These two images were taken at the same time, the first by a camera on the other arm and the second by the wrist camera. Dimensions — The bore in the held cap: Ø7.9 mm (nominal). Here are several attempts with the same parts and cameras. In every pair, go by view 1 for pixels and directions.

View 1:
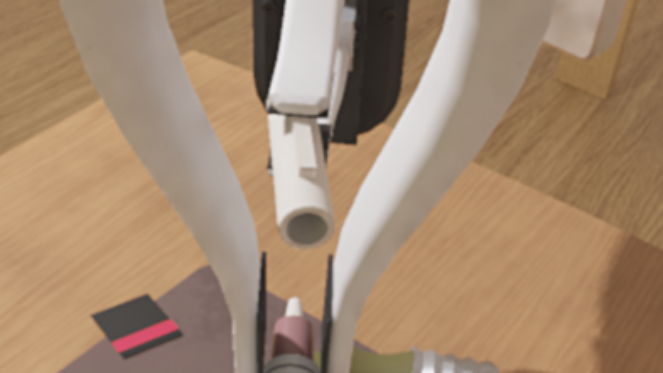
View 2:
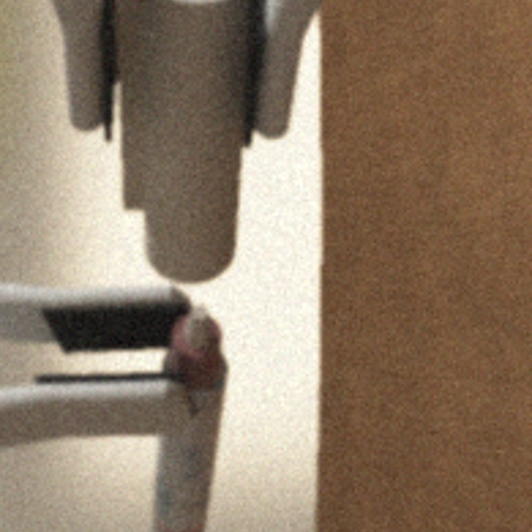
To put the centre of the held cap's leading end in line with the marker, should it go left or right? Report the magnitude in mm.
left, 1.6 mm

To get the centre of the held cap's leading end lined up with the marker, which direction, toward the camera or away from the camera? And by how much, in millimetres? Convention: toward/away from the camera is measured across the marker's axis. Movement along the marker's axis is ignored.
away, 1.9 mm

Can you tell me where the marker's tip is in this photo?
(295, 302)

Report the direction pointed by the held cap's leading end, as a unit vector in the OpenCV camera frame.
[-0.01, 0.72, -0.69]

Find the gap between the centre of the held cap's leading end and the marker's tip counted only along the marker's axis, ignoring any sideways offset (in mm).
18.3 mm

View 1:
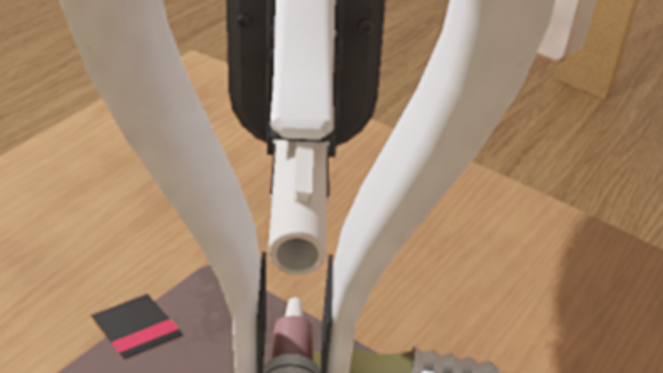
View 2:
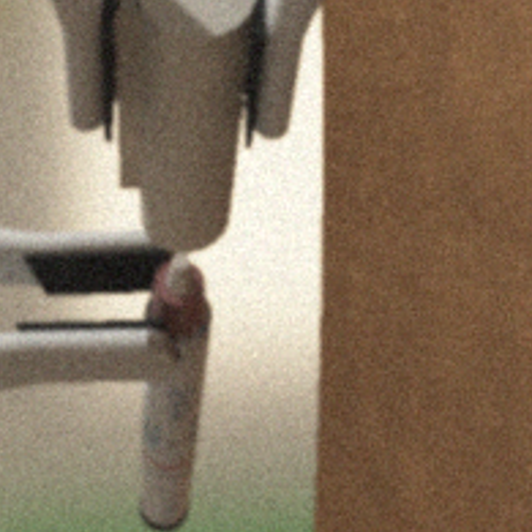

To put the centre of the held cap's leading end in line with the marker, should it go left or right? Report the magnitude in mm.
0.0 mm

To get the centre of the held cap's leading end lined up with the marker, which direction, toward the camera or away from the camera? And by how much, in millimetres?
0.0 mm

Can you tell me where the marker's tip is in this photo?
(295, 302)

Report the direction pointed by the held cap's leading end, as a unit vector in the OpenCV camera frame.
[-0.11, 0.70, -0.70]

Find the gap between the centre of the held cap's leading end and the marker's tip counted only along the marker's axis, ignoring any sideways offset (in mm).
13.0 mm
